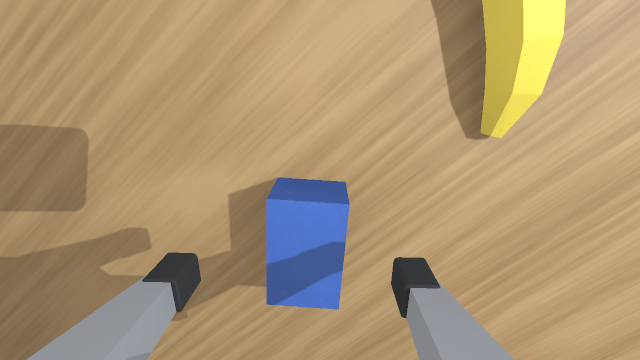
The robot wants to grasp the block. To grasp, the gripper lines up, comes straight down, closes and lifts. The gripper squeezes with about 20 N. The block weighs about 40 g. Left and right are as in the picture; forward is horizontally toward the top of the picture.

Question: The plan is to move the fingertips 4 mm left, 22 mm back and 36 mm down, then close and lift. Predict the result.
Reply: It's held firmly, and lifts cleanly.

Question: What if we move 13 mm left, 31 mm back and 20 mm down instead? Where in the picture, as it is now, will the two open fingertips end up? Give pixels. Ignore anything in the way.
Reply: (200, 298) and (346, 301)

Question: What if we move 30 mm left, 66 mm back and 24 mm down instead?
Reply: (178, 350) and (307, 353)
